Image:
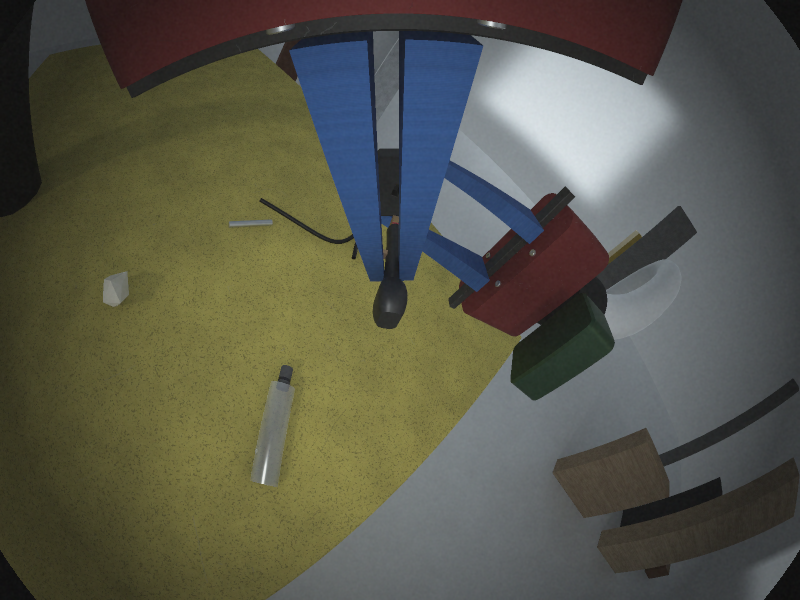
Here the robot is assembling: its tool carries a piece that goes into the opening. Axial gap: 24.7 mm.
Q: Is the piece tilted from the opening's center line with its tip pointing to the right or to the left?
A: Right

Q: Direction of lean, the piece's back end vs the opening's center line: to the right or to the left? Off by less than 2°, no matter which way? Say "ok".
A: Left

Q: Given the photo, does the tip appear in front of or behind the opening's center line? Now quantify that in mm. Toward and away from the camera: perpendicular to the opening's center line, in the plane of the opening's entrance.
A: Behind, 4 mm

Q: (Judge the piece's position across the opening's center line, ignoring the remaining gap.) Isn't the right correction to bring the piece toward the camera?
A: Yes

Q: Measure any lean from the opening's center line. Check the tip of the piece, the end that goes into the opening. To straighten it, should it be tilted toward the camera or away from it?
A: Away from it

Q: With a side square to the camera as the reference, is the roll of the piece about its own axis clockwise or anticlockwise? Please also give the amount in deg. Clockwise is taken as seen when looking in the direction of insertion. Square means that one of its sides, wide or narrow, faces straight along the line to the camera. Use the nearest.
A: Clockwise, 12°

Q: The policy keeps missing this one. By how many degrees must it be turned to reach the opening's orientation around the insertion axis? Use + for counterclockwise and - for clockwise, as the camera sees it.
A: -9°

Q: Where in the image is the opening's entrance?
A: [396, 190]

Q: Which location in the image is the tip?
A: [394, 220]

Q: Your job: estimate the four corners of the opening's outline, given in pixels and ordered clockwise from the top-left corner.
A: [396, 184], [402, 186], [397, 197], [390, 194]

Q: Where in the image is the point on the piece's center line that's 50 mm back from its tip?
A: [389, 304]

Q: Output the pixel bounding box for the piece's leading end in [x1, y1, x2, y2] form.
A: [389, 214, 399, 225]

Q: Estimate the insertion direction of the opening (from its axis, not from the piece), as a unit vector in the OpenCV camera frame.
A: [-0.04, -0.74, 0.67]

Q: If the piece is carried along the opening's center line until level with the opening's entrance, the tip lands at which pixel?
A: [393, 197]
